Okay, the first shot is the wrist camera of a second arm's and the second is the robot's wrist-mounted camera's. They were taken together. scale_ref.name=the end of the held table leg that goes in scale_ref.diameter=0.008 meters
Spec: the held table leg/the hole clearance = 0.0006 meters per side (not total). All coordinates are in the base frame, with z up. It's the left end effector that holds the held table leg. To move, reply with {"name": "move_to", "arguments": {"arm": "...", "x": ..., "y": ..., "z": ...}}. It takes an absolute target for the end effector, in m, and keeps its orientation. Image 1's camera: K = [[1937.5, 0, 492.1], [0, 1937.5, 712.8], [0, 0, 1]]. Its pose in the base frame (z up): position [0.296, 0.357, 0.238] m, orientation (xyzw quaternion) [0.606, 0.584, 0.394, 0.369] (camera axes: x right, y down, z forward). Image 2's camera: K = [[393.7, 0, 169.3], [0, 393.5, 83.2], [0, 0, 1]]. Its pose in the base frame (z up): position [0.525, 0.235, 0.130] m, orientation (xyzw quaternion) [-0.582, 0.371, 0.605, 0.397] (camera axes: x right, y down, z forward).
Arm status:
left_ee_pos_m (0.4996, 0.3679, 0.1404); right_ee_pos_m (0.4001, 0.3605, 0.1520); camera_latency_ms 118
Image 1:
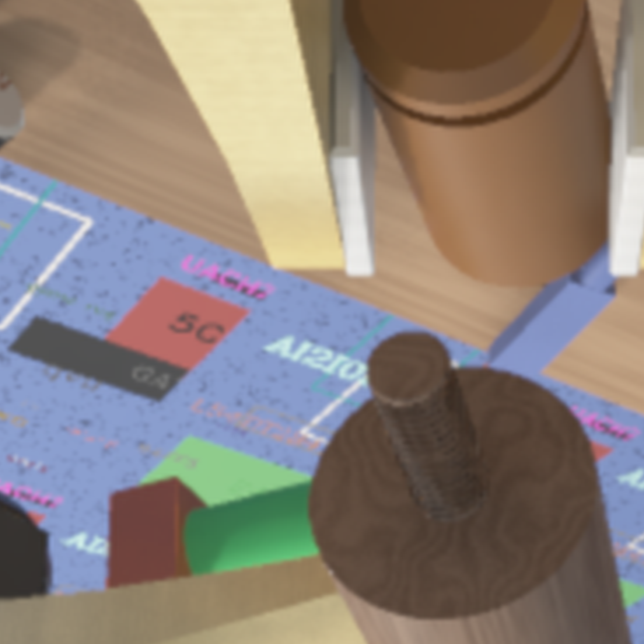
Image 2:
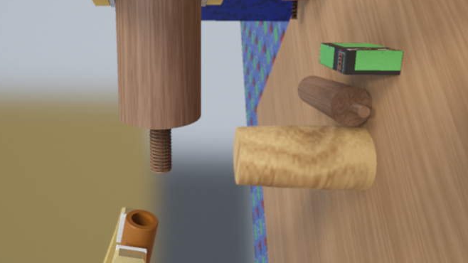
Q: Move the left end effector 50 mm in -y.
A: {"name": "move_to", "arguments": {"arm": "left", "x": 0.4996, "y": 0.3179, "z": 0.1404}}
